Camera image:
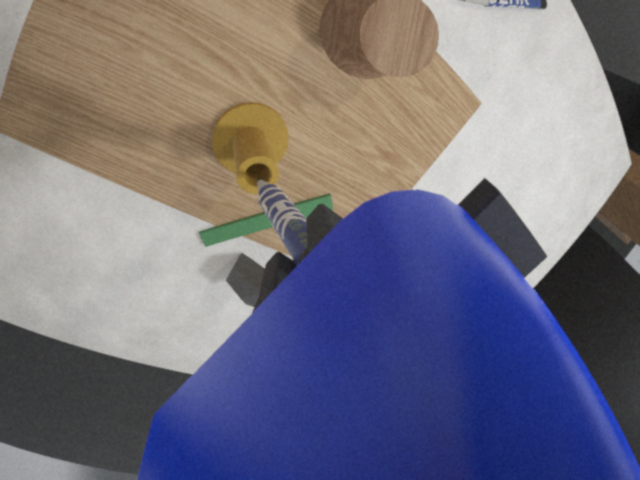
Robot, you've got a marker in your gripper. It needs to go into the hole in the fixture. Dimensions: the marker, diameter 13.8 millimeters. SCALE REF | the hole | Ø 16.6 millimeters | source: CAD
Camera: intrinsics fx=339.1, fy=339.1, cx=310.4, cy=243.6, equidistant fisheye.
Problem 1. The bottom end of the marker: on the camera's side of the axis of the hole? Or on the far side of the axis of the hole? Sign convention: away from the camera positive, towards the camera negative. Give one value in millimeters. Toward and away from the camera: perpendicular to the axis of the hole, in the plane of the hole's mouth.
-0.4
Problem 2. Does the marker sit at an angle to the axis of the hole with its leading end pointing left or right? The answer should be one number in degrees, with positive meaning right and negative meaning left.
-8
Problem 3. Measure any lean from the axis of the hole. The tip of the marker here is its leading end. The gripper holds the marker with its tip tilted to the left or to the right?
The tip is tilted to the left.
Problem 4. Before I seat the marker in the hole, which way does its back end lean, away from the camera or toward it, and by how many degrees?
Toward the camera, by 8 degrees.
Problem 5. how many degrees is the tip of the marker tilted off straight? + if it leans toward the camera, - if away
-8°
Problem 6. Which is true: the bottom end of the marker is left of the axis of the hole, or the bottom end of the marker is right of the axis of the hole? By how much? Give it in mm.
Left, 0.4 mm
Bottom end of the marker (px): (257, 179)
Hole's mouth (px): (257, 175)
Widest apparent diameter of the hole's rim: 26 px
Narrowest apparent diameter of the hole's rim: 23 px
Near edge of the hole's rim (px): (255, 164)
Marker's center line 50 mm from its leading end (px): (278, 208)
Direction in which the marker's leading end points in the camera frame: [-0.34, -0.45, 0.83]
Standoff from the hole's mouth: 6.0 mm
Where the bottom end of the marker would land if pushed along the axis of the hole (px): (256, 175)
